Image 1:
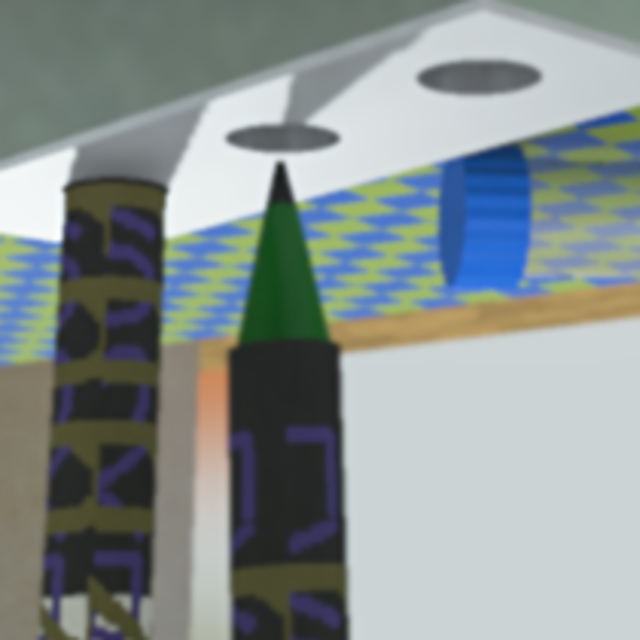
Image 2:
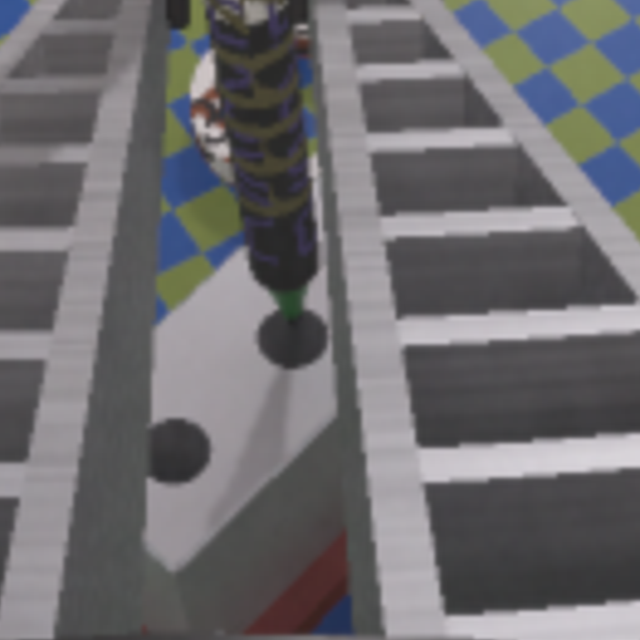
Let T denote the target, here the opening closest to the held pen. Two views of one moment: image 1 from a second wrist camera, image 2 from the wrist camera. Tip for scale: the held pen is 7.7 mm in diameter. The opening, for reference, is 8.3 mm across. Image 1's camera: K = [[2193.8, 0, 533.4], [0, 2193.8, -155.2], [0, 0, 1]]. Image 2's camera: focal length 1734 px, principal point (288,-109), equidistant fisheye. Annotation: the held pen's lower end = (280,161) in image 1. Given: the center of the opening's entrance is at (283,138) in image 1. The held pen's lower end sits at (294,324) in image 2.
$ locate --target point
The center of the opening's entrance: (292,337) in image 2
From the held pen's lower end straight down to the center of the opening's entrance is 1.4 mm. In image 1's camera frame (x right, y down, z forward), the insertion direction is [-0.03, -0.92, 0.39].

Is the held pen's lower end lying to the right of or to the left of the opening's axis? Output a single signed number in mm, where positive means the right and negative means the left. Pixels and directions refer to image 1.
-0.2

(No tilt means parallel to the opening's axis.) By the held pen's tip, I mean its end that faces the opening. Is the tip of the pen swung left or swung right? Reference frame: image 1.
It's swung left.

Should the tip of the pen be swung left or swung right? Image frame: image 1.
It should be swung right.

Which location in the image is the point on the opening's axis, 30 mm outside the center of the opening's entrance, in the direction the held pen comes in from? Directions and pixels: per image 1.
(275,590)

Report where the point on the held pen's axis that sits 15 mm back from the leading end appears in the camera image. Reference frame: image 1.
(284,379)

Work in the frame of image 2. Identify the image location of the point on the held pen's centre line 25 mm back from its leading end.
(275,197)

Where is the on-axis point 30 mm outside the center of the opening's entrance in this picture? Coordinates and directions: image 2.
(281,183)

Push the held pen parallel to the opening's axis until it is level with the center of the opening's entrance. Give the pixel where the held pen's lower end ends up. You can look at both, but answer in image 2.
(294,331)

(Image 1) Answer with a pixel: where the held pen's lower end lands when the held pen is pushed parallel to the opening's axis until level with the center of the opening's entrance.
(280,141)
